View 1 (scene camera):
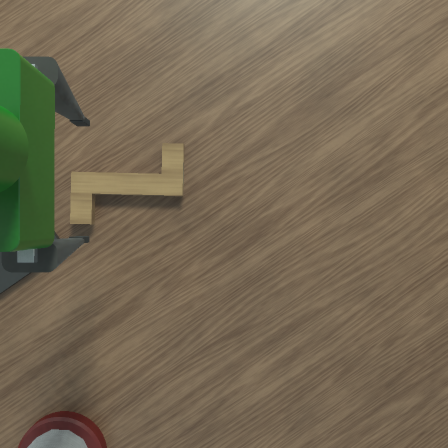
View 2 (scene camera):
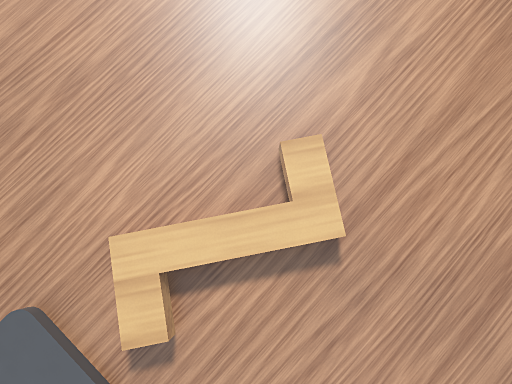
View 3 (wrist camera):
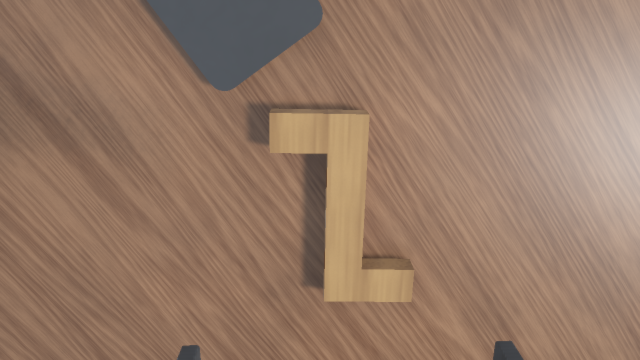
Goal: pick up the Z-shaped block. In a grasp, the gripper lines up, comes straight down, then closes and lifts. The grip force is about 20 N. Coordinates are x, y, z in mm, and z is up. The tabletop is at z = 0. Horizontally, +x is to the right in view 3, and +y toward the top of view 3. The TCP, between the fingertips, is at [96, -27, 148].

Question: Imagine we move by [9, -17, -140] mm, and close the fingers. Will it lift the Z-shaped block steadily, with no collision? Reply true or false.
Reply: true

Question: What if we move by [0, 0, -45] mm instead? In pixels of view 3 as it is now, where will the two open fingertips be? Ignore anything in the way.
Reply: [227, 280] and [449, 277]

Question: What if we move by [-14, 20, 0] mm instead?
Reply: [143, 298] and [450, 295]
